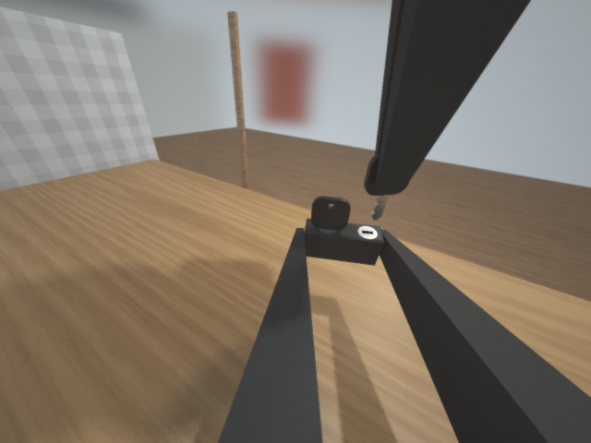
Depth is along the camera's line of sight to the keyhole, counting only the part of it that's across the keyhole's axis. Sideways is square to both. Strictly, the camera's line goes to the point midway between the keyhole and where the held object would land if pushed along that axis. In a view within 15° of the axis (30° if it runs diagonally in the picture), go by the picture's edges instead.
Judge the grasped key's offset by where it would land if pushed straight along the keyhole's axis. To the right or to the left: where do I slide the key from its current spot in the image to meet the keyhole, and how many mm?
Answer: To the left, 1.5 mm
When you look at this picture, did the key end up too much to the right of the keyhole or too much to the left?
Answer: right
